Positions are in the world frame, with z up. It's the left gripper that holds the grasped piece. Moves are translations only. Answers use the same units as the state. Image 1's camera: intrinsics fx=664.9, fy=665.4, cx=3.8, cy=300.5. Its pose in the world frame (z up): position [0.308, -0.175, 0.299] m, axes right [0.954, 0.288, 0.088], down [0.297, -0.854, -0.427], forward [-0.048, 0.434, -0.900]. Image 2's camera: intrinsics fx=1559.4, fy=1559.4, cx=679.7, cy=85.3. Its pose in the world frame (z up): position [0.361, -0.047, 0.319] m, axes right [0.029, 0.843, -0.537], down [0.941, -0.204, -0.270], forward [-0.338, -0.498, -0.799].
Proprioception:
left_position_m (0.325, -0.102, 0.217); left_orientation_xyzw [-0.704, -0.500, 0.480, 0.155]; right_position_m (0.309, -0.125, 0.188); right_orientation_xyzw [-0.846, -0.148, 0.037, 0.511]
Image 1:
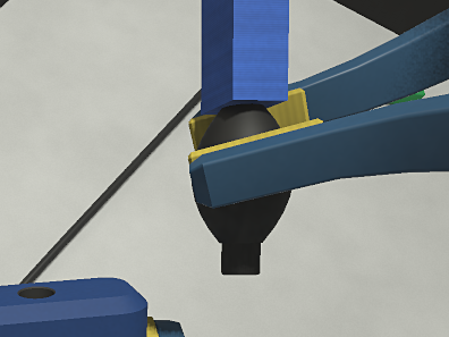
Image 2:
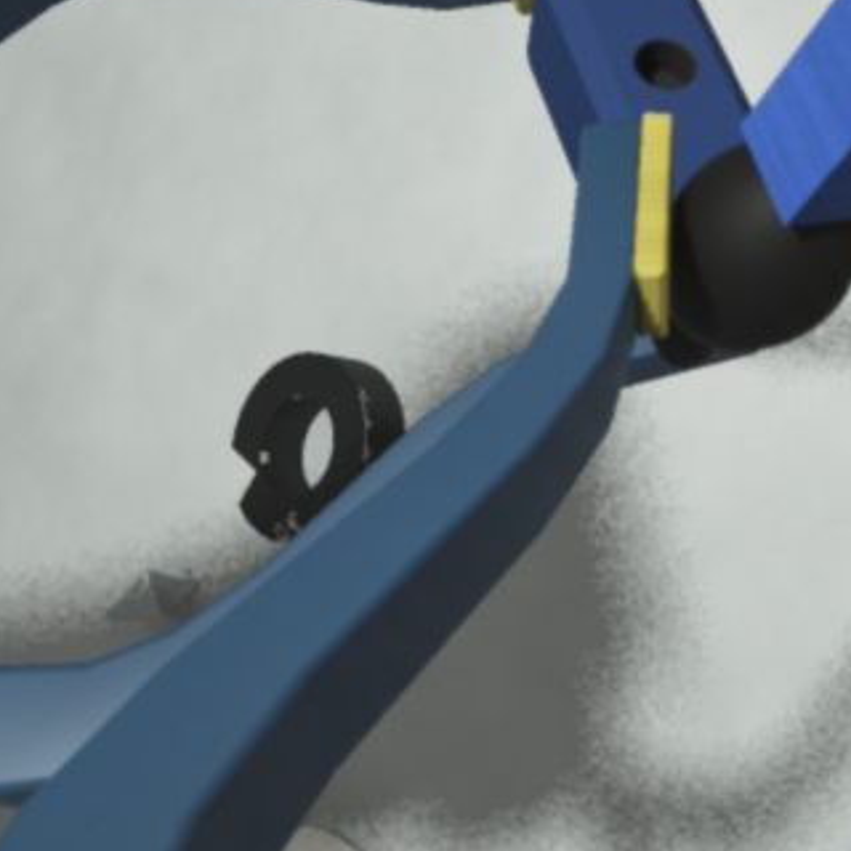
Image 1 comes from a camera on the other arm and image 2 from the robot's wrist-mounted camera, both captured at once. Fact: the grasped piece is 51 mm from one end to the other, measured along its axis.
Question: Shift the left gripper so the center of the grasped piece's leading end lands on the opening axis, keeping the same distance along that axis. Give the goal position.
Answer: (0.294, -0.107, 0.209)
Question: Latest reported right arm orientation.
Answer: [-0.846, -0.148, 0.037, 0.511]
